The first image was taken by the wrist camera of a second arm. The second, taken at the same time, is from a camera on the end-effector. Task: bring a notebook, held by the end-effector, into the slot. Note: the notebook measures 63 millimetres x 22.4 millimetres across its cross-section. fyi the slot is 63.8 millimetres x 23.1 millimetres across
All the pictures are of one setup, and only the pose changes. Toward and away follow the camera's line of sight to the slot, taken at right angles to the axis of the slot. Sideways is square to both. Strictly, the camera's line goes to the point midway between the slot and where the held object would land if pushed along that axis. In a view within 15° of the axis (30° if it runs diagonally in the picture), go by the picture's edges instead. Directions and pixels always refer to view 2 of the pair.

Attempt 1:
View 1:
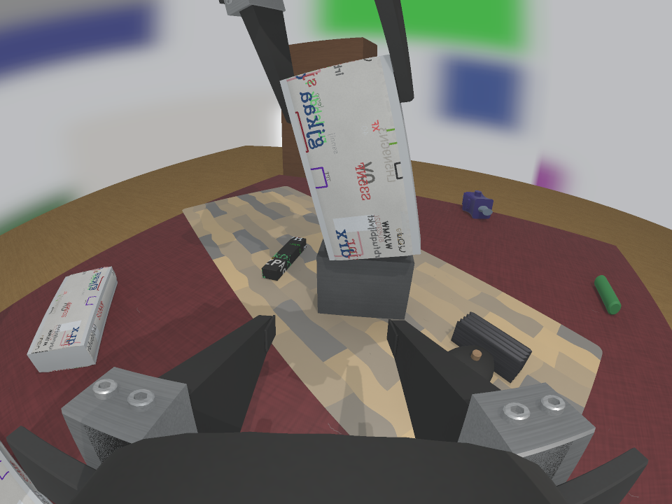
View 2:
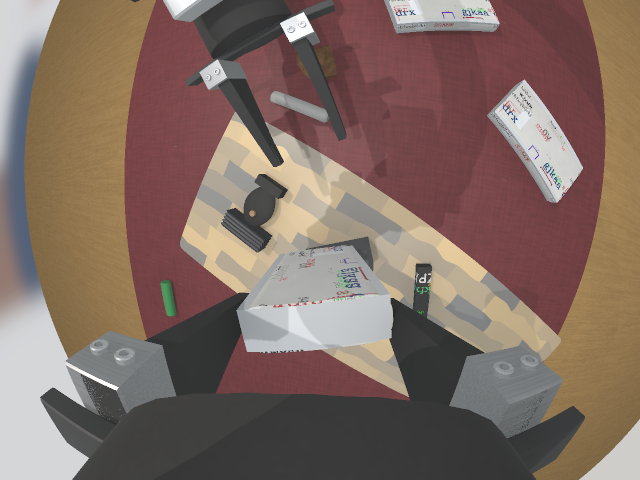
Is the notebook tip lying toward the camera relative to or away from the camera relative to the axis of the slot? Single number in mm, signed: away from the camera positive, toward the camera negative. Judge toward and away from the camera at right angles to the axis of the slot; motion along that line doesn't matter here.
-7.8
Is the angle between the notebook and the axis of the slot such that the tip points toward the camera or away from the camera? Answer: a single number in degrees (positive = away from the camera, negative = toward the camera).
12
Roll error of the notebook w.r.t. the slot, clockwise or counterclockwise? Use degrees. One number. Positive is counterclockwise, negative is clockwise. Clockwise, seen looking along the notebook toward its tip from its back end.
-7
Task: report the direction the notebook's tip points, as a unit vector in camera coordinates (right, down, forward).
[0.00, -0.14, 0.99]
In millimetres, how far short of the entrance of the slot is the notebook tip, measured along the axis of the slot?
9.6 mm

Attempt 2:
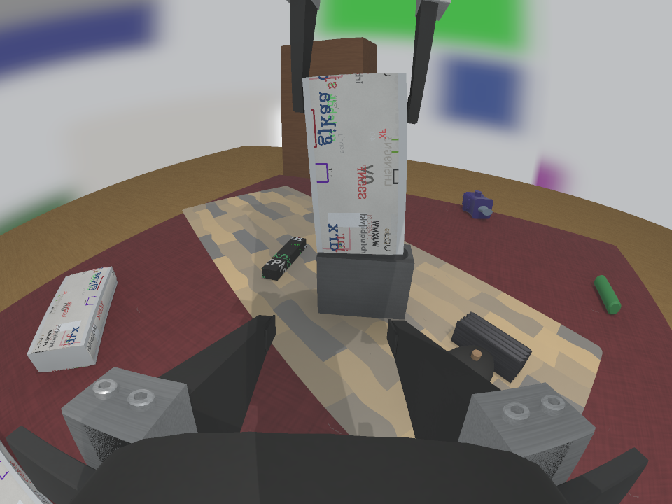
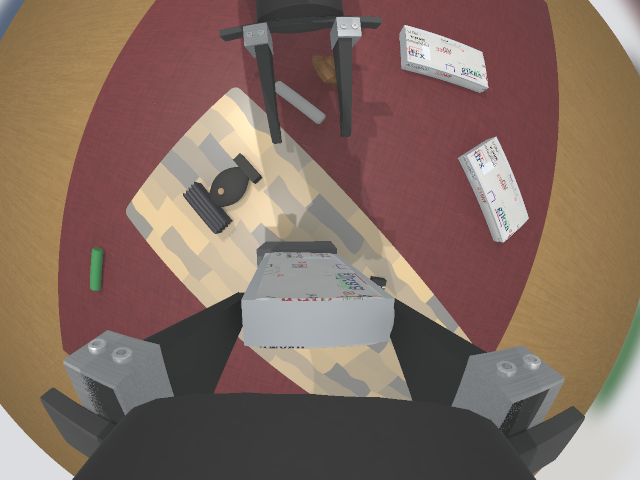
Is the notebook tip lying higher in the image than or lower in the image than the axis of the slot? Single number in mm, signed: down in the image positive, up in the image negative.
-1.0
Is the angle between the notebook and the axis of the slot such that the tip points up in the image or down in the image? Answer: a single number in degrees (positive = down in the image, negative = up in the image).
1
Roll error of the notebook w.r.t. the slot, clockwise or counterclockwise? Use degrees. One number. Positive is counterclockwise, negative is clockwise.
-2
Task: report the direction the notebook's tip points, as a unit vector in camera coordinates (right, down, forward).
[-0.13, -0.10, 0.99]
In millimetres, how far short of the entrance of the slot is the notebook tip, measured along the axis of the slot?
3.4 mm

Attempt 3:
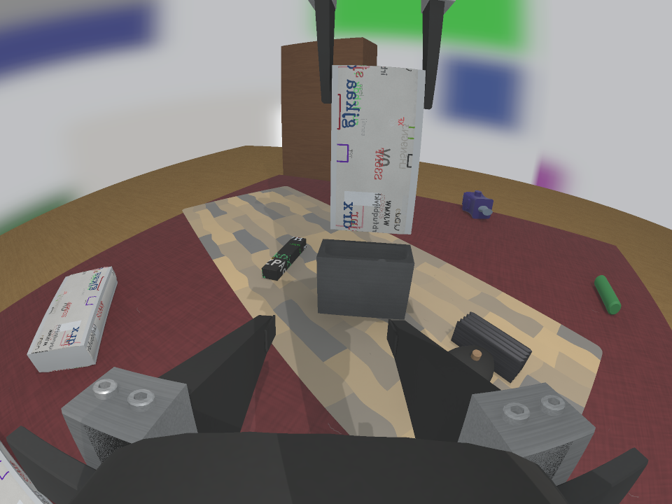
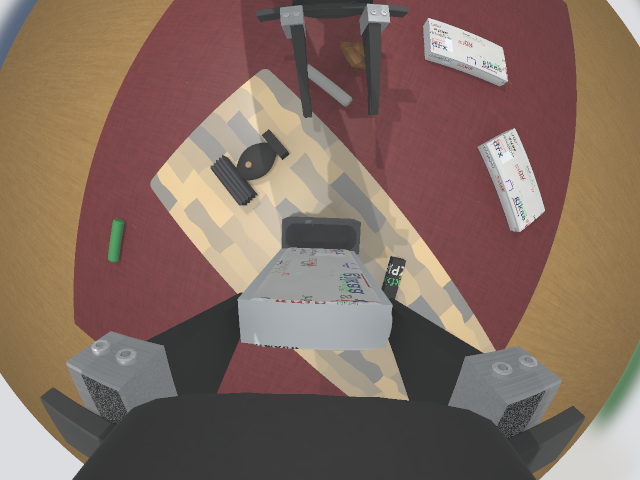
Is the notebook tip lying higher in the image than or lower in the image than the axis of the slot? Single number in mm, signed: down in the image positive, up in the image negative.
19.6
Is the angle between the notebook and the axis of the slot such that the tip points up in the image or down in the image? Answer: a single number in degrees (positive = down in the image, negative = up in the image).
0
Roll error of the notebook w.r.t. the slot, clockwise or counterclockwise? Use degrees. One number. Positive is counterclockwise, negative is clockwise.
0
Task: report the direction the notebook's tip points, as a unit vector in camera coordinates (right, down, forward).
[0.00, -0.14, 0.99]
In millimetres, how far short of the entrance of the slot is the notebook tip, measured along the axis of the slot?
11.3 mm

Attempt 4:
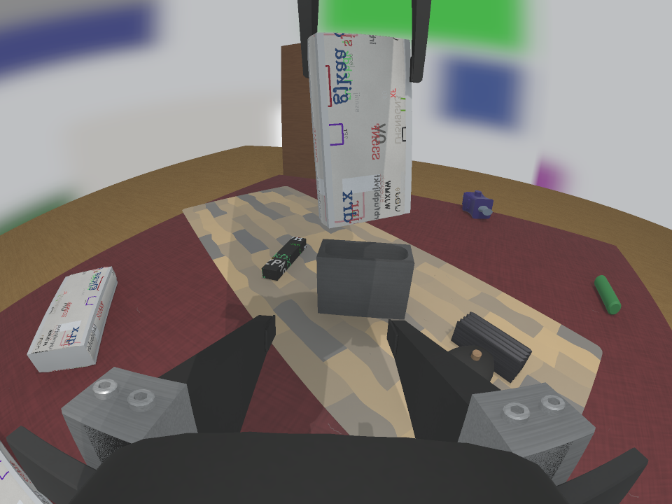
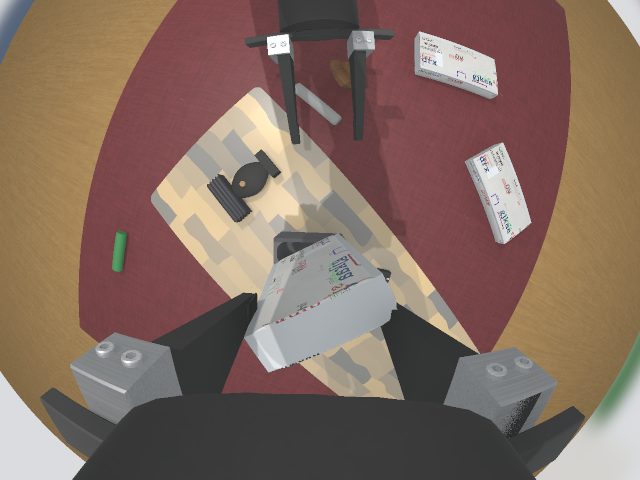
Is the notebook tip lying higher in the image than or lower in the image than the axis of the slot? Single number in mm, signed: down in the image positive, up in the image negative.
-1.8
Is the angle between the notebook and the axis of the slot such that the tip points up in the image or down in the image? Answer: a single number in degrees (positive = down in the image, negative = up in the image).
0
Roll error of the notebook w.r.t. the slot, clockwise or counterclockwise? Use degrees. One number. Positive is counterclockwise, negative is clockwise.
28
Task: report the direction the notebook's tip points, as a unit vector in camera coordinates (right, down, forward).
[-0.07, -0.16, 0.98]
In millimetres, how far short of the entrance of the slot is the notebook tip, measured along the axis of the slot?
28.8 mm

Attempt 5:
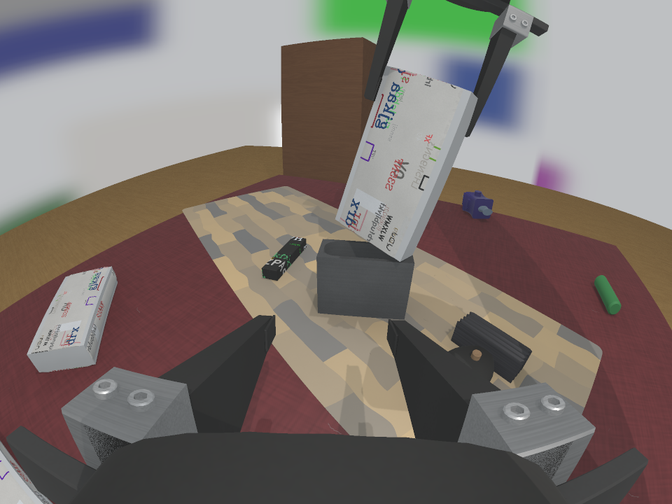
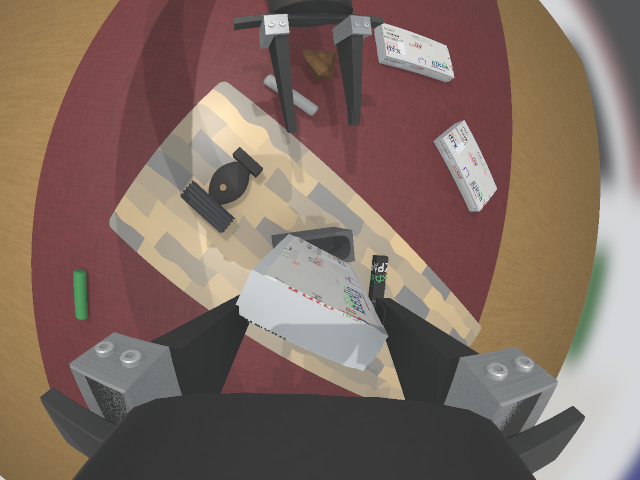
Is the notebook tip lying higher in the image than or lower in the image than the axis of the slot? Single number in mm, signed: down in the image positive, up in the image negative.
7.0
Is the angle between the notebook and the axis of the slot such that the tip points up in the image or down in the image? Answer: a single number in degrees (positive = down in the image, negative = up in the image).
-1
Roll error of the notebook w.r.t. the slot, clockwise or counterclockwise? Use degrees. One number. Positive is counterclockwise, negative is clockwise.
-34
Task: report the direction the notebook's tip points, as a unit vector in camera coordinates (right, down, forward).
[0.00, -0.14, 0.99]
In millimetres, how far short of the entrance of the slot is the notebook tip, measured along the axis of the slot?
8.9 mm

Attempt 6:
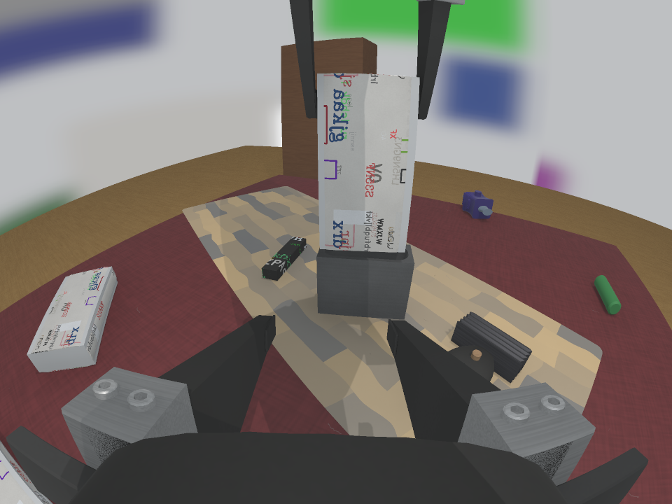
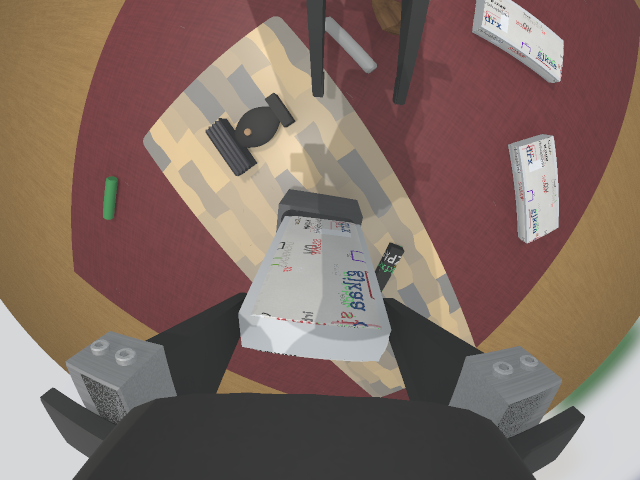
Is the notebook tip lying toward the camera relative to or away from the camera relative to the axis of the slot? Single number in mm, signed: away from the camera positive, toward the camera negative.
2.5
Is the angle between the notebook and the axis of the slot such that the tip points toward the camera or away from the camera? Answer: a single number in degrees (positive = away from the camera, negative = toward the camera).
1
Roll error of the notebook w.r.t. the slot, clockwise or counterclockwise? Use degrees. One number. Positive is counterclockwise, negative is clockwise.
2
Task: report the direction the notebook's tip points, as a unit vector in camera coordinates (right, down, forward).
[0.03, -0.41, 0.91]
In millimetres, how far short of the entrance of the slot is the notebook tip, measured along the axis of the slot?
3.8 mm
